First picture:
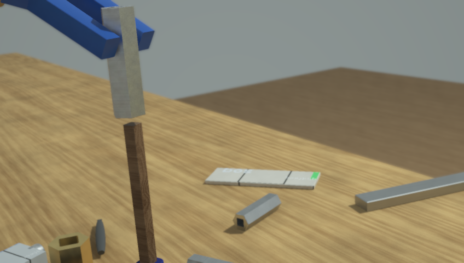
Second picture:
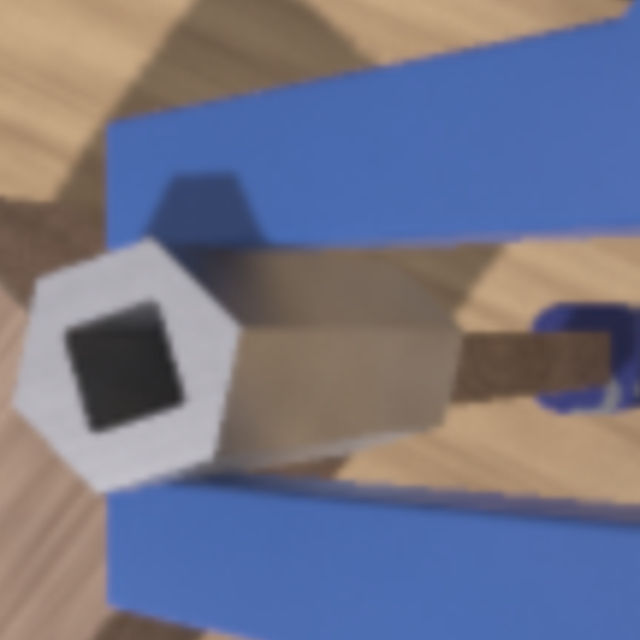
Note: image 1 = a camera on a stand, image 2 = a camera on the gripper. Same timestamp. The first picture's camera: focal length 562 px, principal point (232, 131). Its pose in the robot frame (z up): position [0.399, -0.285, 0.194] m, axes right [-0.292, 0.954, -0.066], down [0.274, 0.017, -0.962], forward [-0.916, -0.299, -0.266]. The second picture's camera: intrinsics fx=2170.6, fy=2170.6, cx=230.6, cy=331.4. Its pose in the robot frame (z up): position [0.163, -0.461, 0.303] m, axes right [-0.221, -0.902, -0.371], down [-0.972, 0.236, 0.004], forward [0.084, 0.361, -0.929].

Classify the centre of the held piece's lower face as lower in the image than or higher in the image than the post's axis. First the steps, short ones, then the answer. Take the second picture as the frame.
Leading end at (376, 358), post at (393, 371)
Gap along the axis ≈ 4.6 mm
Pushed straight on, it lands at (393, 357)
Its miss has a component of 14.0 px up in the image
Scale that way ≈ 12.07 px/mm
Offset = 14.0 / 12.07 = 1.2 mm
=> higher
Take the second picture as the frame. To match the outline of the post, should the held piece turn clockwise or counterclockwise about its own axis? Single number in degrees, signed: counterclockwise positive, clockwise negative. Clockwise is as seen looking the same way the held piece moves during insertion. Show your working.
Across its leading end, its midline runs from (352, 277) to (400, 439)
Matched to the post, that would run from (376, 273) to (376, 442)
So it's rolled about 17° counterclockwise
=> -17
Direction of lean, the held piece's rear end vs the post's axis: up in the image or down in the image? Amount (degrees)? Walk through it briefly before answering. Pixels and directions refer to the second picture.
Leading end at (376, 358)
30 mm back along its center line: (239, 363)
If it were straight, that would be at (240, 364)
The difference has a component of 1.6 px up in the image
At about 14.7 px/mm, that's 1.6 / 14.7 = 0.1 mm
Its rear end leans asin(0.1 / 30) = 0° that way
=> 0°
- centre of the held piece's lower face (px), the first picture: (129, 114)
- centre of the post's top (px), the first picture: (132, 123)
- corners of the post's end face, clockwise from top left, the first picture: (122, 125), (131, 121), (142, 122), (133, 126)
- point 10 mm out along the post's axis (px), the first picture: (129, 102)
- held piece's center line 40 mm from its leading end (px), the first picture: (119, 27)
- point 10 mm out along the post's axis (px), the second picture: (355, 373)
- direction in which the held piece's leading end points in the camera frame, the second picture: [0.37, 0.00, 0.93]
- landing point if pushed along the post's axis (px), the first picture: (130, 124)
